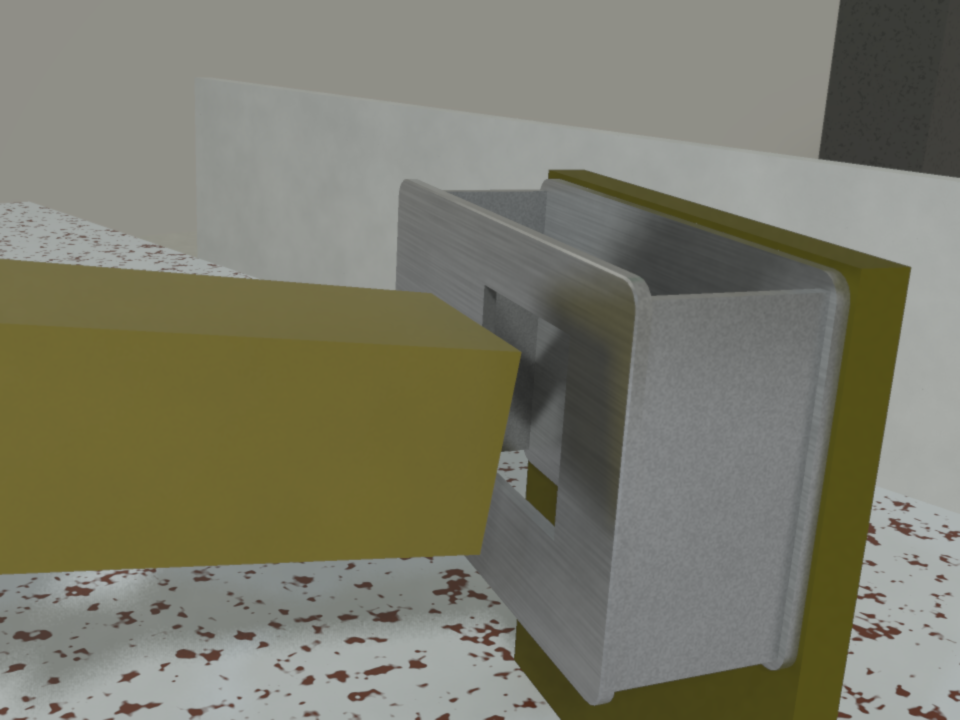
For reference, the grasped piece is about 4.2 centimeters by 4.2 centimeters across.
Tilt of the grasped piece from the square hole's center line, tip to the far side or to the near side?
far side
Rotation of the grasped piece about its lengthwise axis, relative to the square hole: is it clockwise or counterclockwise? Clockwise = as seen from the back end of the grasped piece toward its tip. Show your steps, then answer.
Across its tip, its midline runs from (436, 509) to (472, 320)
Matched to the square hole, that would run from (437, 510) to (471, 319)
So it's rolled about 2° clockwise
Final answer: clockwise
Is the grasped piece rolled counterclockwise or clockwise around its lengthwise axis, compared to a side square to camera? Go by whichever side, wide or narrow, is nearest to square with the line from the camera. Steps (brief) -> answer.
Across its tip, its midline runs from (436, 509) to (472, 320)
Square to the camera, that would run from (451, 518) to (456, 316)
So it's rolled about 20° clockwise
Final answer: clockwise
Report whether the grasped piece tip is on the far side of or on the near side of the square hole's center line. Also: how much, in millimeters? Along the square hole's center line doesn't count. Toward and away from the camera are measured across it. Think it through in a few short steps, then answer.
Tip at (454, 417), square hole at (517, 405)
Gap along the axis ≈ 14.2 mm
Pushed straight in, it lands at (516, 411)
Its miss has a component of 1.0 px to the far side
Scale that way ≈ 1.9 px/mm
Offset = 1.0 / 1.9 = 0.5 mm
Final answer: far side, 0.5 mm
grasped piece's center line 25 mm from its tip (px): (341, 414)
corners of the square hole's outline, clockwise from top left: (484, 284), (570, 335), (553, 540), (474, 463)
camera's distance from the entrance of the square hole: 24.2 cm
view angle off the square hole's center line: 66°
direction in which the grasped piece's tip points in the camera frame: [0.88, 0.04, 0.47]
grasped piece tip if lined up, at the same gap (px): (454, 411)
